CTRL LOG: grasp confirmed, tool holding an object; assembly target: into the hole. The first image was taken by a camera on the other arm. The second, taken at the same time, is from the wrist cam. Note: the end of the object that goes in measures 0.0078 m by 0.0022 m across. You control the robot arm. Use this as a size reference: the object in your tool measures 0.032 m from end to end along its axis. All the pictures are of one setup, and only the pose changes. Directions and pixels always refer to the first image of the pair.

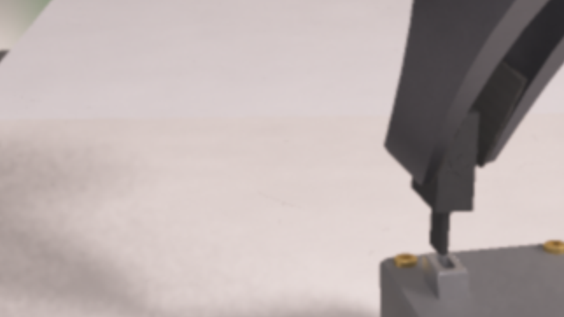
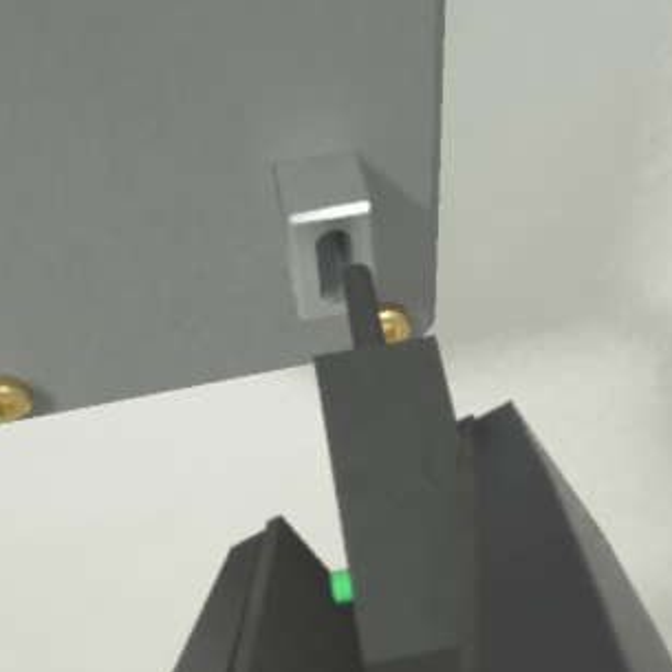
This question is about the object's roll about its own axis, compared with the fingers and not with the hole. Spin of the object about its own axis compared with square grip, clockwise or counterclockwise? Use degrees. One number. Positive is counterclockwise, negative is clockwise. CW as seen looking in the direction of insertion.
-27
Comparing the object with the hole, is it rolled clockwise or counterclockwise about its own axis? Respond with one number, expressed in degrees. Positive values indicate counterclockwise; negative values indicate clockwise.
+3
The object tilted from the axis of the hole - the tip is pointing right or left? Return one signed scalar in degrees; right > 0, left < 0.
-3
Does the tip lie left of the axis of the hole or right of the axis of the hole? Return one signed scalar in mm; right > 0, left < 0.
-1.3
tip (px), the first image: (438, 248)
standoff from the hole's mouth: 2.8 mm

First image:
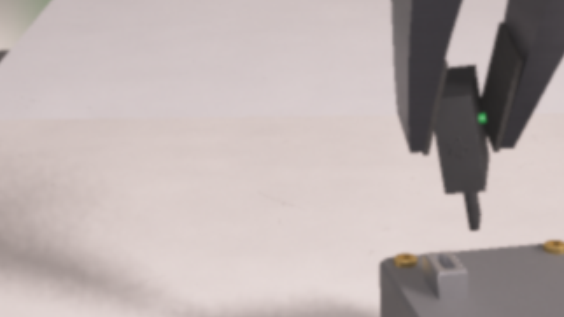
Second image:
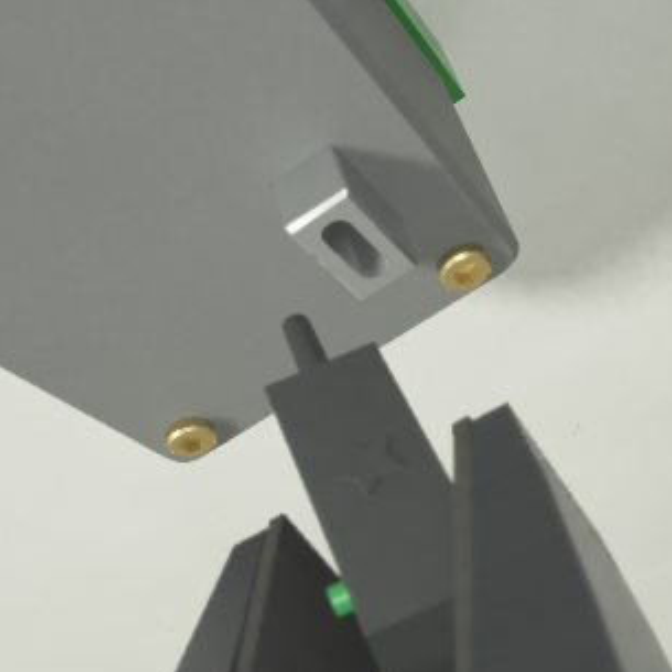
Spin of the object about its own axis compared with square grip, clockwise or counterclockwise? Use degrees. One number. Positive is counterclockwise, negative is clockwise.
-21
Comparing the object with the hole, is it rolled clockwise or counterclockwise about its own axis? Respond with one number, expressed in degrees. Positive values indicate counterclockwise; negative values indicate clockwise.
-22
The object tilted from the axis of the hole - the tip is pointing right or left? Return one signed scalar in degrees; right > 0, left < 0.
+8
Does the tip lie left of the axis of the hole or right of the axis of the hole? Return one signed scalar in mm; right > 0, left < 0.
+6.2
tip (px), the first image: (475, 222)
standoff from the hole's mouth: 9.4 mm

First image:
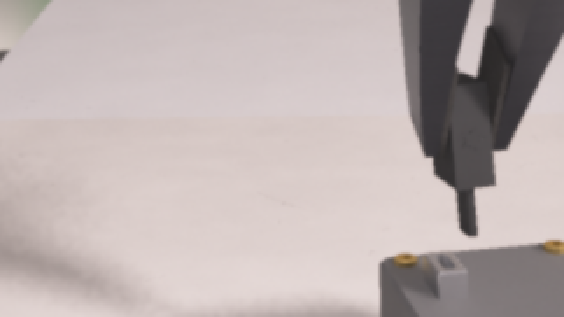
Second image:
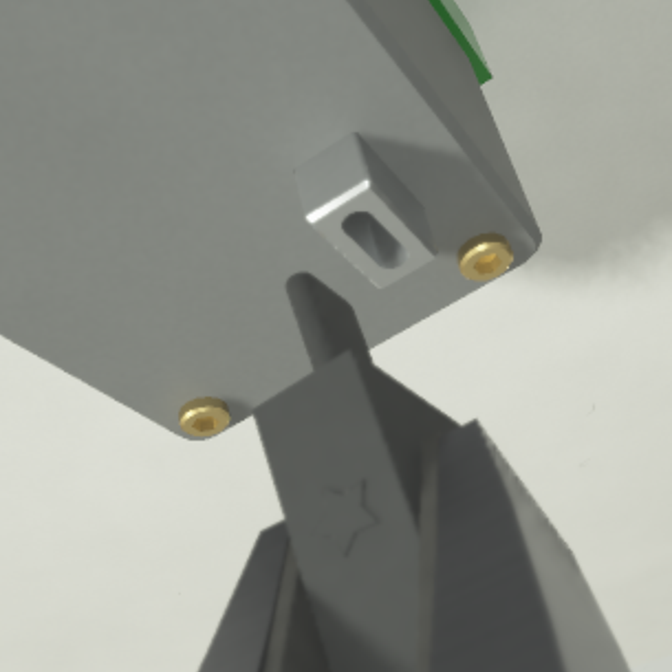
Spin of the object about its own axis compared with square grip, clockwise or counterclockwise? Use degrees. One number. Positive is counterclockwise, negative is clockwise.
0
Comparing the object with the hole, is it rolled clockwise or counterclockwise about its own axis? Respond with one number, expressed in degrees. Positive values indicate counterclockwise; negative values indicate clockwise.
0
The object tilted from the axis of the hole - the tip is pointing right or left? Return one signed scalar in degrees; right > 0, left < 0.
+4
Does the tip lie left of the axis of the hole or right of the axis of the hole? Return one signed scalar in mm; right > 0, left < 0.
+4.8
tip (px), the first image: (468, 232)
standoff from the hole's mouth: 8.9 mm

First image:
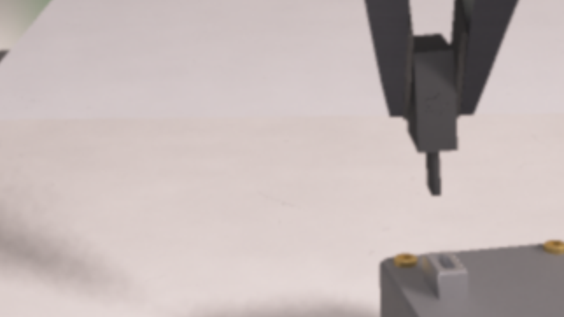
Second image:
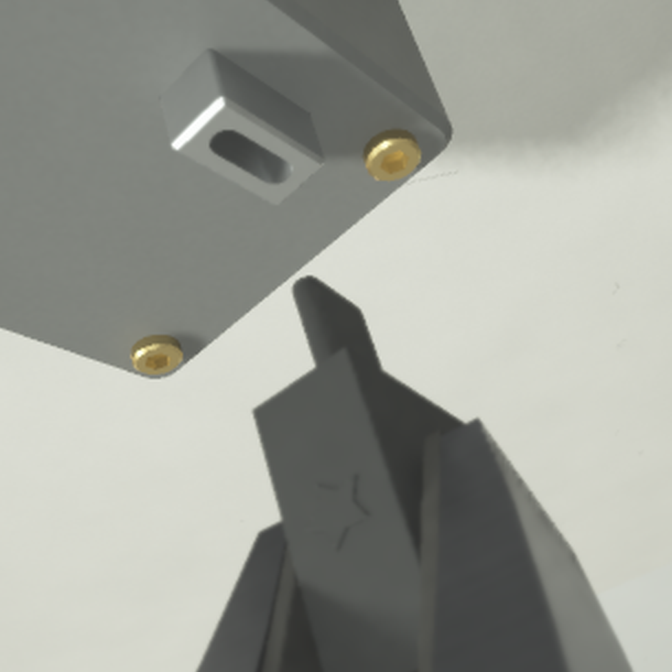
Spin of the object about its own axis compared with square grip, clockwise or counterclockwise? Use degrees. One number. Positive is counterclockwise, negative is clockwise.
+3
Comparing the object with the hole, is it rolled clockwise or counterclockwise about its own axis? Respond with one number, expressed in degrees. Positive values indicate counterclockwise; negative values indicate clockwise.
-7
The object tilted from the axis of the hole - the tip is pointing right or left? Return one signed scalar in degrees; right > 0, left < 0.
+2
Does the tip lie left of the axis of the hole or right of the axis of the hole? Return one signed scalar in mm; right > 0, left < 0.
-2.1
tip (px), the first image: (434, 190)
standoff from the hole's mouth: 15.3 mm

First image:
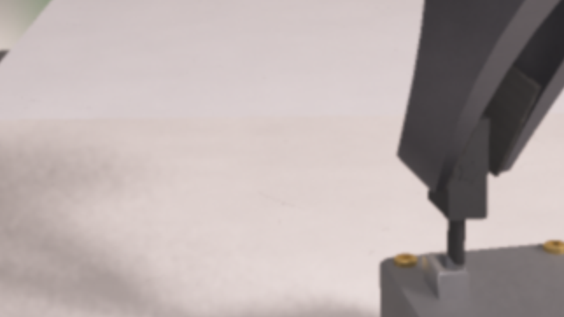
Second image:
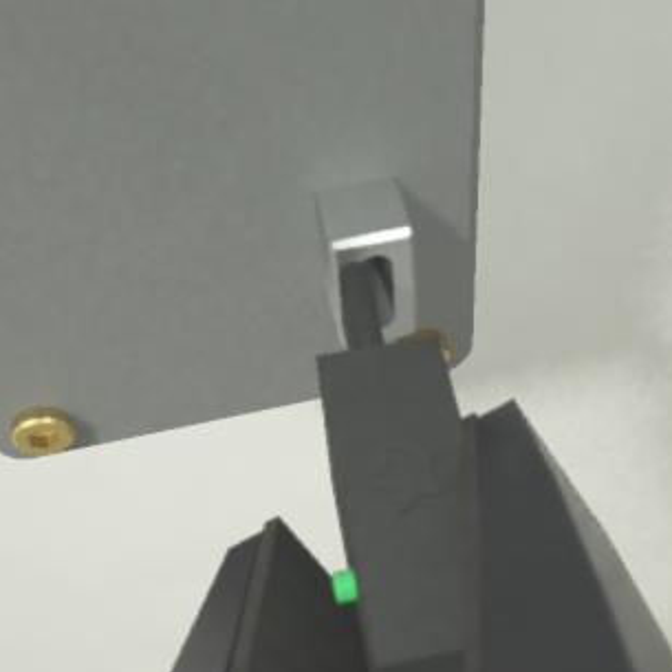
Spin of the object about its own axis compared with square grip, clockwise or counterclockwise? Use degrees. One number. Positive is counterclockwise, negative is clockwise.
-30
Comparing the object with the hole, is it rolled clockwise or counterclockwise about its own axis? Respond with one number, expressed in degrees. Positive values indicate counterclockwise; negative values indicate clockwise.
-1
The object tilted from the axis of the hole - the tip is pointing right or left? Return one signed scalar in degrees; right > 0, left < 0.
-1
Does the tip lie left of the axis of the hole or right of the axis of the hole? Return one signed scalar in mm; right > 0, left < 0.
+2.2
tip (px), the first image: (455, 259)
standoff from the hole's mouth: 0.8 mm
